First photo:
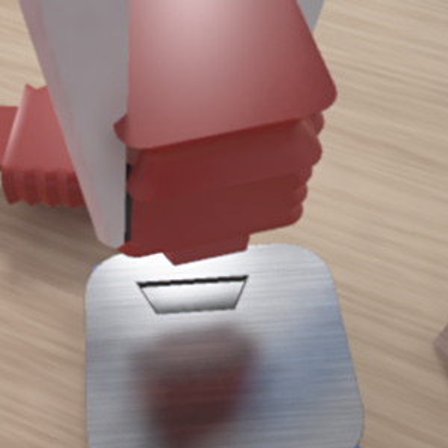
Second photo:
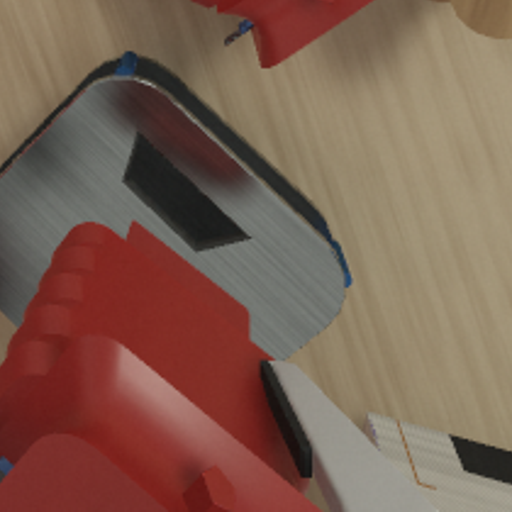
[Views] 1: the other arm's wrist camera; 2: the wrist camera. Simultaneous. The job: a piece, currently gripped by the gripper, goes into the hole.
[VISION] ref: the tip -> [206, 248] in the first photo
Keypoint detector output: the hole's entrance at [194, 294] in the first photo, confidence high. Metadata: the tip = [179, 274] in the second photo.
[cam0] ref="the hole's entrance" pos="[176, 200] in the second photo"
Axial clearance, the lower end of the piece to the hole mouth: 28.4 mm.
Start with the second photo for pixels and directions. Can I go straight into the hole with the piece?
No. Swing the piece's tail end 4° to the right, pivoting on its tip. Roll it 8° clockwise, as seen from its tail end. Move the piece 0.0023 m to the left and 0.0024 m toward the viewer. Then slide it straight in.
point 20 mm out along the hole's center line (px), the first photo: [195, 263]
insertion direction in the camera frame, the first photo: [-0.01, 0.45, 0.89]
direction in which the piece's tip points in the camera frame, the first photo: [0.04, 0.40, 0.92]
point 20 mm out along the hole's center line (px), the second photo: [172, 242]
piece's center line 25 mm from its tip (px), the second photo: [166, 354]
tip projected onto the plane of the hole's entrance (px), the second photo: [183, 209]
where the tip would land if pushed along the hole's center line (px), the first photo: [203, 295]

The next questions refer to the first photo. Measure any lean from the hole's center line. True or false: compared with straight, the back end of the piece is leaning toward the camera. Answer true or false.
true

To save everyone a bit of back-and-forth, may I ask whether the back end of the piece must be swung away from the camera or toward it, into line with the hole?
Away

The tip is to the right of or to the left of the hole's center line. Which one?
right
